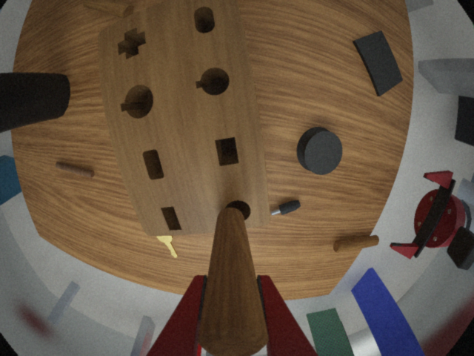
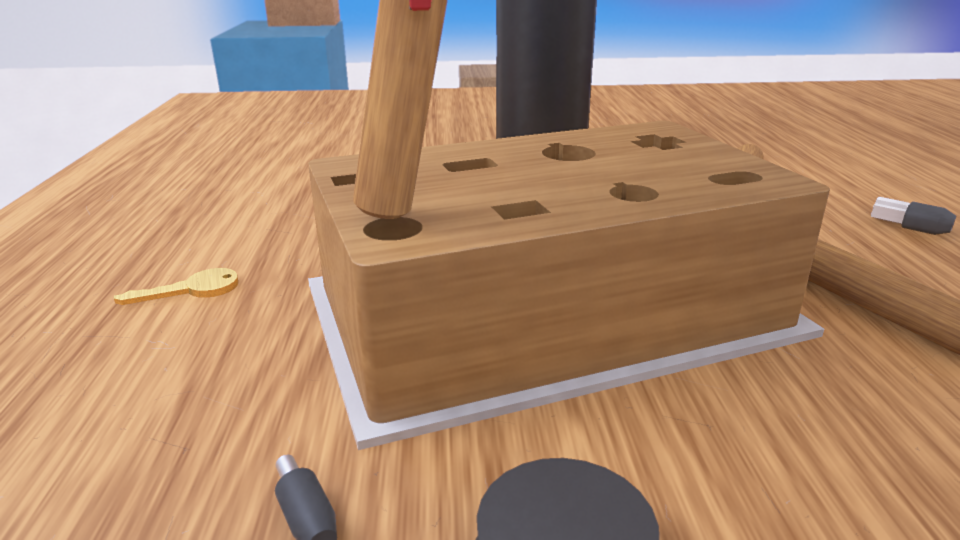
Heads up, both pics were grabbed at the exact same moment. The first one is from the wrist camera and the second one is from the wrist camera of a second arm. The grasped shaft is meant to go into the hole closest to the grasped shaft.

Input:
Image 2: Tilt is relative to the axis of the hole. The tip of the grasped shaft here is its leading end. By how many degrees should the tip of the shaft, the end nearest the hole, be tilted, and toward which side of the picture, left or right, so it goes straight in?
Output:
12° to the right

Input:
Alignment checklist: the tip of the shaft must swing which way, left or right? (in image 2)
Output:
right

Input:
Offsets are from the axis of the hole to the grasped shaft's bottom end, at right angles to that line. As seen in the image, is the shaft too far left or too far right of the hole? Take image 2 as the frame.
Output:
Too far left

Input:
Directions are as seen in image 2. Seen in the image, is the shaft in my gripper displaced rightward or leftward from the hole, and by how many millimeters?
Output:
Leftward, 3.1 mm

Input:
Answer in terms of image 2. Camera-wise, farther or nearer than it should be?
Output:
Farther
